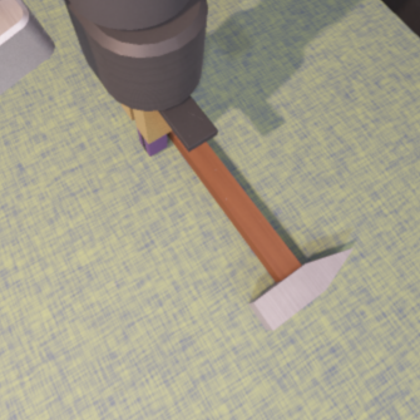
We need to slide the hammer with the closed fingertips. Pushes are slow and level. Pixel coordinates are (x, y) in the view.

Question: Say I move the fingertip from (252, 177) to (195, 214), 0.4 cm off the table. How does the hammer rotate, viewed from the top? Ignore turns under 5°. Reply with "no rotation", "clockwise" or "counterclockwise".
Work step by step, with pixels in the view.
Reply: In the view, it goes mostly left.
The center of mass is at (285, 273).
The push's line passes above the center of mass.
Pushing left, above the center of mass, turns it counterclockwise.
Answer: counterclockwise
